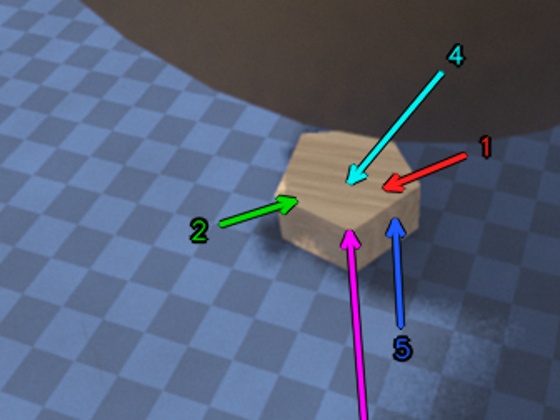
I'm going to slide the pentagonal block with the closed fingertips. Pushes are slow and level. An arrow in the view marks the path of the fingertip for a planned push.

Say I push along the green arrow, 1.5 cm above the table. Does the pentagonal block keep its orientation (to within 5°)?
Yes.
